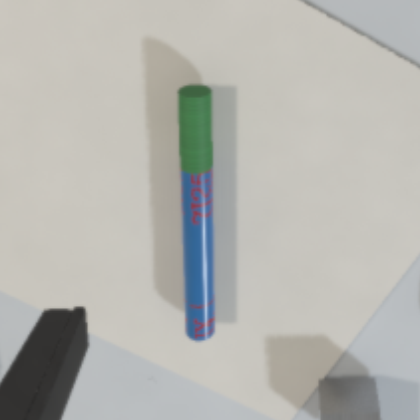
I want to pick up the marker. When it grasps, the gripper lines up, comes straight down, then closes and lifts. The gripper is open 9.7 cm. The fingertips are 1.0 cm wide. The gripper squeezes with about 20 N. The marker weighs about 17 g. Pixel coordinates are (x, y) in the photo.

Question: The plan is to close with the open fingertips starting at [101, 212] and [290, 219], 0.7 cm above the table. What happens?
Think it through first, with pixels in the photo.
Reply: Way in: clear.
The fingers overlap it by 0.9 cm from their tips.
Width at the pads: 1.5 cm
Once gripped, the pads press on it head-on.
Weight: about 17 g
Center of mass: [197, 217], 0.1 cm horizontally from the middle of where it's gripped
The pads can hold that.
Answer: It's held firmly, and lifts cleanly.
